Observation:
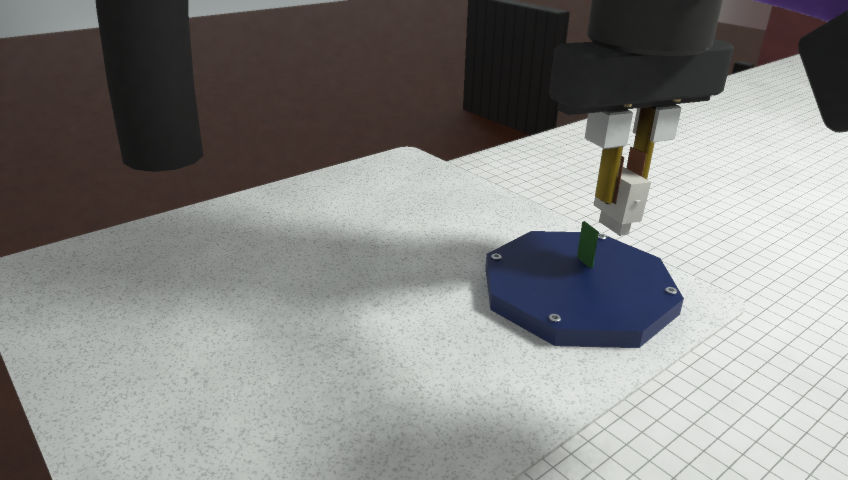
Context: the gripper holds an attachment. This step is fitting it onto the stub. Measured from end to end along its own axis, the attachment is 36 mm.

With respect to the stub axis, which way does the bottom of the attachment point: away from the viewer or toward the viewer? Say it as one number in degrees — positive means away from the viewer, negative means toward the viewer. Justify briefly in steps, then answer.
Bottom at (613, 228)
30 mm back along its center line: (623, 183)
If it were straight, that would be at (621, 183)
The difference has a component of 0.9 px away from the viewer
At about 0.65 px/mm, that's 0.9 / 0.65 = 1.4 mm
Its top leans asin(1.4 / 30) = 3° that way, so its bottom points toward the viewer
Final answer: -3
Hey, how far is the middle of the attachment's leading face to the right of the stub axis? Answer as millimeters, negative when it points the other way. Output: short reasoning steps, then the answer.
Bottom at (613, 228), stub at (590, 226)
Gap along the axis ≈ 1.2 mm
Pushed straight on, it lands at (613, 229)
Its miss has a component of 22.9 px to the right
Scale that way ≈ 1.65 px/mm
Offset = 22.9 / 1.65 = 13.9 mm
Final answer: 13.9
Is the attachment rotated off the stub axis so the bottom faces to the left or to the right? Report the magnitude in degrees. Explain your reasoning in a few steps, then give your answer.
Bottom at (613, 228)
30 mm back along its center line: (623, 183)
If it were straight, that would be at (621, 183)
The difference has a component of 2.3 px to the right
At about 1.73 px/mm, that's 2.3 / 1.73 = 1.3 mm
Its top leans asin(1.3 / 30) = 2° that way, so its bottom points to the left
Final answer: left, 2°
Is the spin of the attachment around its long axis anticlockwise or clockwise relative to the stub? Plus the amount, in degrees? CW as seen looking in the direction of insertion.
anticlockwise, 2°
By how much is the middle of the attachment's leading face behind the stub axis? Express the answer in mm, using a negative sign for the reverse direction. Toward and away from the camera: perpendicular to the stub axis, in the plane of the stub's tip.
-0.1
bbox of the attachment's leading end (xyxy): [598, 220, 629, 236]
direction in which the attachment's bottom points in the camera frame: [-0.07, 0.89, 0.46]
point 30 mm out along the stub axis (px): (597, 182)
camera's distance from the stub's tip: 42.5 cm
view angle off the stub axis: 63°
